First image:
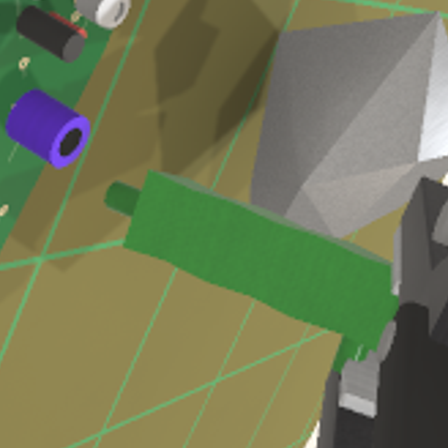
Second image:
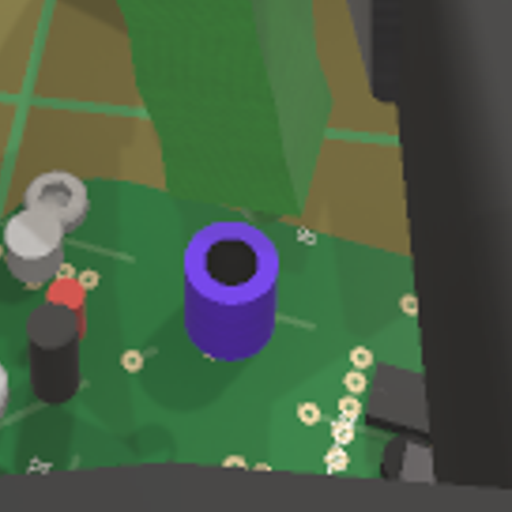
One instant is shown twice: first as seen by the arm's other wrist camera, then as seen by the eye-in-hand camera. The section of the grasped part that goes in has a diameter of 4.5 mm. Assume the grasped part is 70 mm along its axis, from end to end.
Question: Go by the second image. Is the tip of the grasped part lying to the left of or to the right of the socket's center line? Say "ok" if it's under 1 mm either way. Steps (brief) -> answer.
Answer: Leading end at (265, 203), socket at (231, 261)
Gap along the axis ≈ 10.4 mm
Pushed straight in, it lands at (262, 276)
Its miss has a component of 31.5 px to the right
Scale that way ≈ 10.89 px/mm
Offset = 31.5 / 10.89 = 2.9 mm
Answer: right
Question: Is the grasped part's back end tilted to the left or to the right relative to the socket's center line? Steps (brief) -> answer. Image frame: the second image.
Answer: Leading end at (265, 203)
20 mm back along its center line: (228, 50)
If it were straight, that would be at (272, 47)
The difference has a component of 44.0 px to the left
At about 12.14 px/mm, that's 44.0 / 12.14 = 3.6 mm
Its back end leans asin(3.6 / 20) = 10° that way, so its leading end points to the right
Answer: left
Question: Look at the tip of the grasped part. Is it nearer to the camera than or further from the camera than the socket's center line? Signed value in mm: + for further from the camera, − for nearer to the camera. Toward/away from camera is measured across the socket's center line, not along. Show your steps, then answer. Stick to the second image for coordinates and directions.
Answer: The second image: leading end at (265, 203), socket at (231, 261)
The first image: leading end at (113, 194), socket at (70, 142)
Let g be the gap along the axis, d the offset away from the second image's camera, and s the offset to the right in the second image
s ≈ 2.9 mm
In the second image it looks 4.9 mm out along the axis: 0.58 g + 0.82 d - 0.01 s = 4.9
In the first image it looks 9.1 mm out along the axis: 0.88 g + 0.44 d + 0.19 s = 9.1
Solving: g = 10.4 mm, d = -1.3 mm
Answer: -1.3
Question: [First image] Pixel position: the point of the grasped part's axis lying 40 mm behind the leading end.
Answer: (350, 290)
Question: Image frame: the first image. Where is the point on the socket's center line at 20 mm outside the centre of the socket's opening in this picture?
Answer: (176, 208)
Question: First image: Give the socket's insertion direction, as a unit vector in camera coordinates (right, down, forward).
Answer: [-0.83, -0.52, 0.20]
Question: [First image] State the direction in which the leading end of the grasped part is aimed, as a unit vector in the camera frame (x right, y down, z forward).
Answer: [-0.89, -0.36, 0.28]
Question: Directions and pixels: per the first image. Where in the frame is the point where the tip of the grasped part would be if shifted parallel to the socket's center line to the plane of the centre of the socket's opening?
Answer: (59, 160)
